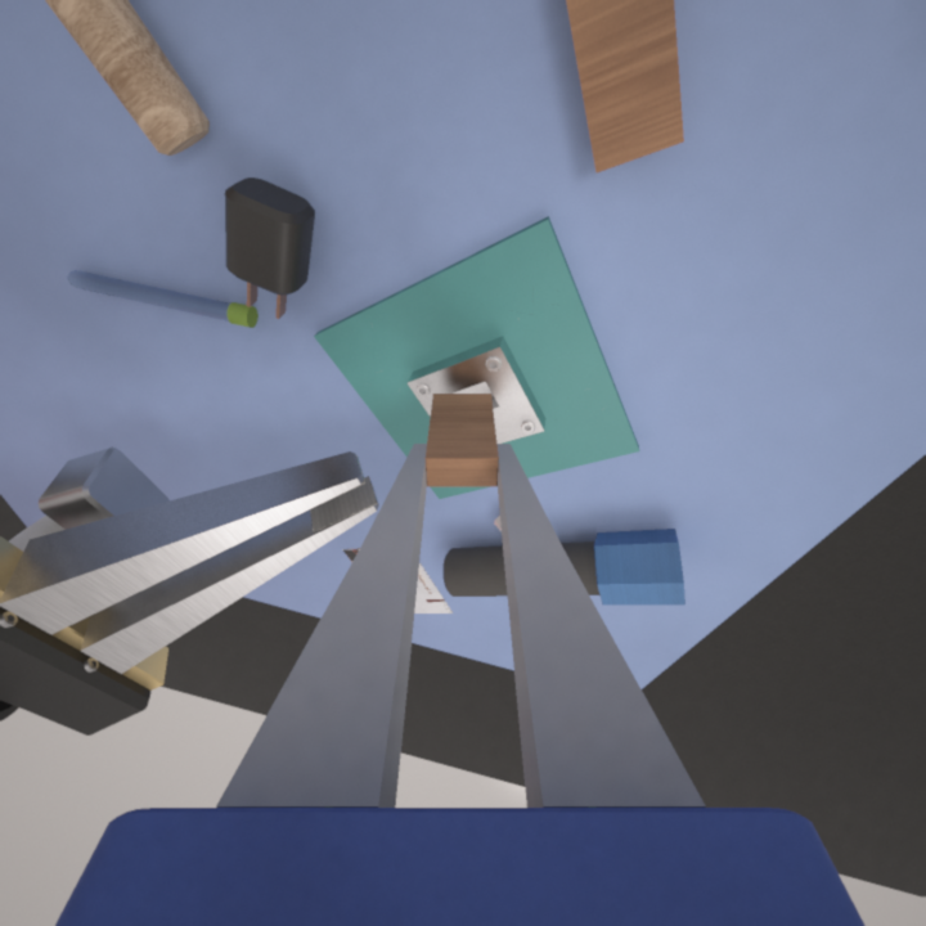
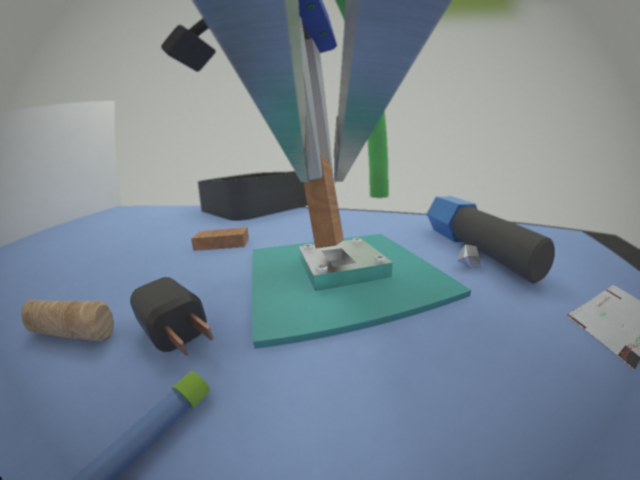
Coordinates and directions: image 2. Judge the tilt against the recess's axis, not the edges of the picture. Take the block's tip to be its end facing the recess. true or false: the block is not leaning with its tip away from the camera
true

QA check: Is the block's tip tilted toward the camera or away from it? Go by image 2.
The tip is tilted 13° toward the camera.

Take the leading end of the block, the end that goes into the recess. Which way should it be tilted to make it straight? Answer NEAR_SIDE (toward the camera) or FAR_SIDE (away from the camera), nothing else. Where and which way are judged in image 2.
FAR_SIDE

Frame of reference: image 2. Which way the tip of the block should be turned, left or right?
It should be turned to the left.

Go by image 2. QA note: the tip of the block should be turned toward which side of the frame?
Left

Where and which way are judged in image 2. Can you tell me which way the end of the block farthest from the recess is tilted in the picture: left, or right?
Left

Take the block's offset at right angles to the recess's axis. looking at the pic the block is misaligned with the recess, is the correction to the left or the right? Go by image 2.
to the right
